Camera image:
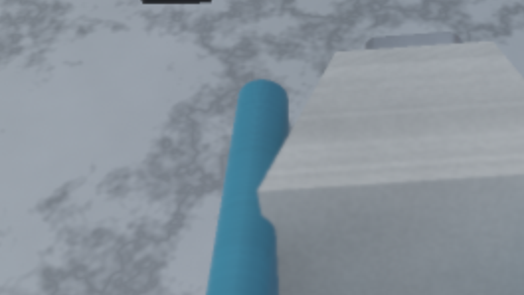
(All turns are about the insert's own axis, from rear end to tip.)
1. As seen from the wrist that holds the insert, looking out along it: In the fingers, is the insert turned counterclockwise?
Yes

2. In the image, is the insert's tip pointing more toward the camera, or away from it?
Away
